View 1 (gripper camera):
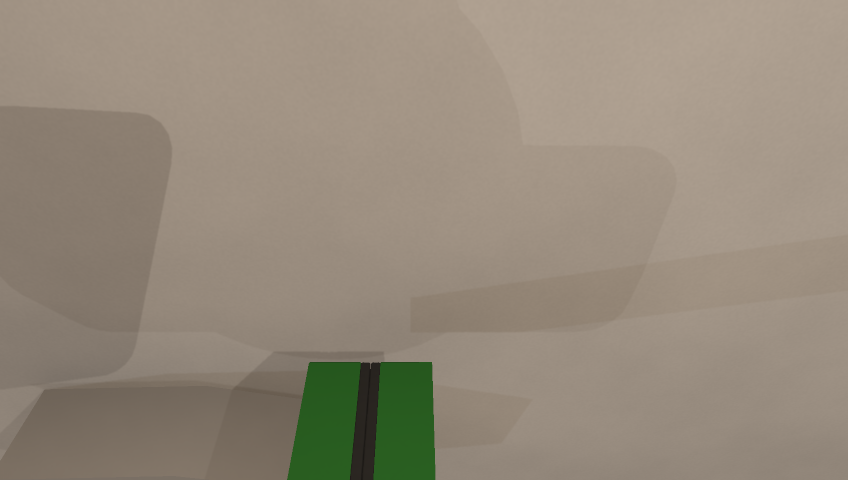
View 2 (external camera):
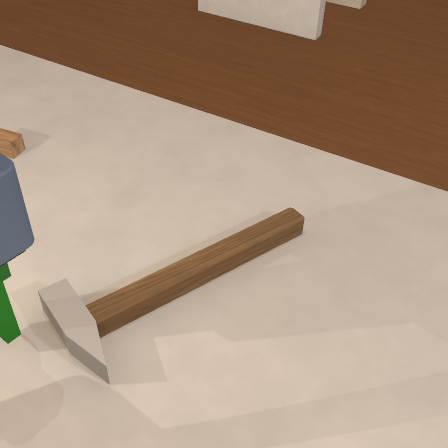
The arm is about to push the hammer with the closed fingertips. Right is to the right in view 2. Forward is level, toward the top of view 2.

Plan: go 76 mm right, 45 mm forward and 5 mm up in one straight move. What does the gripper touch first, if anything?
The hammer
